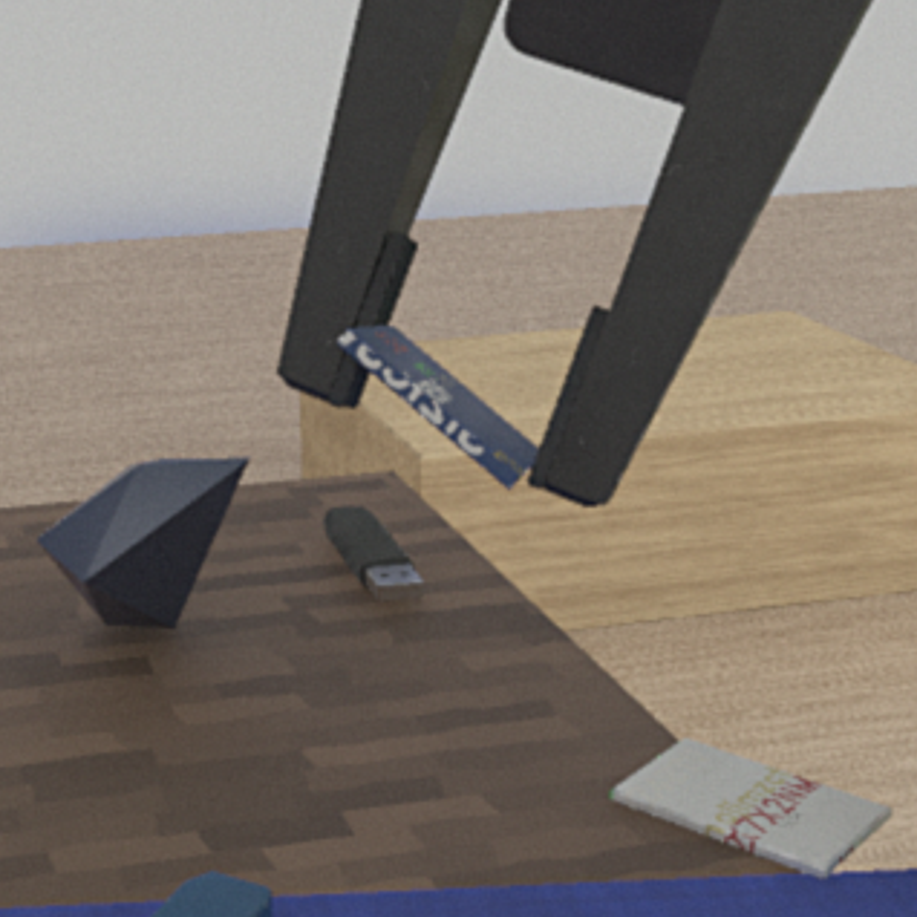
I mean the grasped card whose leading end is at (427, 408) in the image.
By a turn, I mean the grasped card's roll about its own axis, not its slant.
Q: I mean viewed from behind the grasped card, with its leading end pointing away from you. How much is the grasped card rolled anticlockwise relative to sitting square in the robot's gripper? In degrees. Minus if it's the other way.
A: 19.3
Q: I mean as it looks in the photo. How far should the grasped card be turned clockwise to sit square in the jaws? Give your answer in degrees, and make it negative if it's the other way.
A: -19.3
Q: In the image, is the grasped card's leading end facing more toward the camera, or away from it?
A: Toward
